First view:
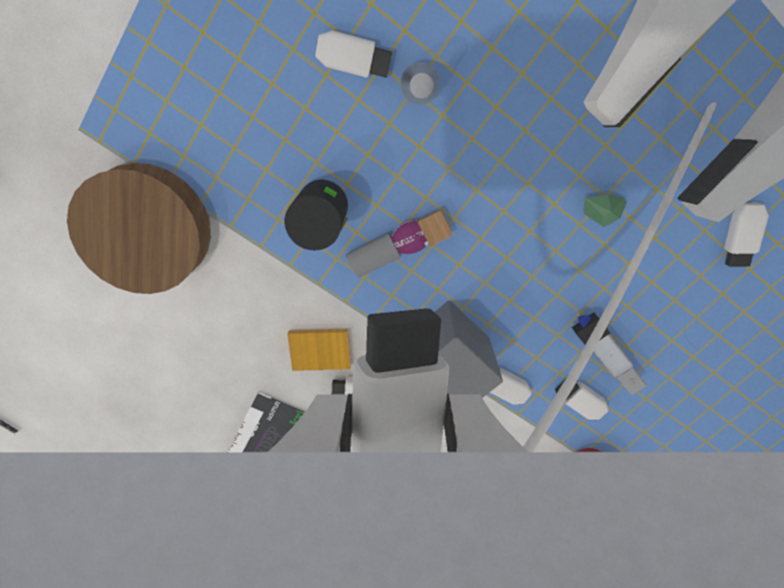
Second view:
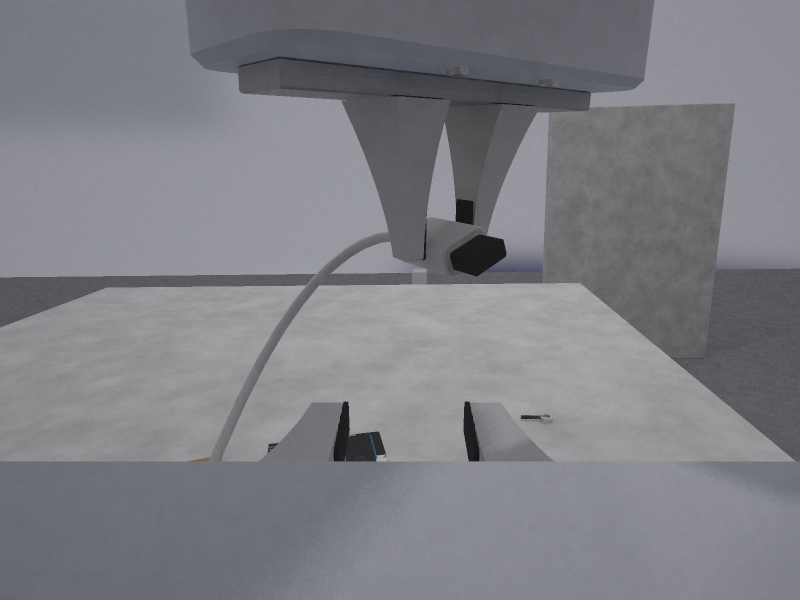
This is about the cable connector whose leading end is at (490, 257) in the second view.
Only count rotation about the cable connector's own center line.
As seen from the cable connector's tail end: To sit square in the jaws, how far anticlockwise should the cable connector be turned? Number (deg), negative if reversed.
21
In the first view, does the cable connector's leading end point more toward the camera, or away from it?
toward
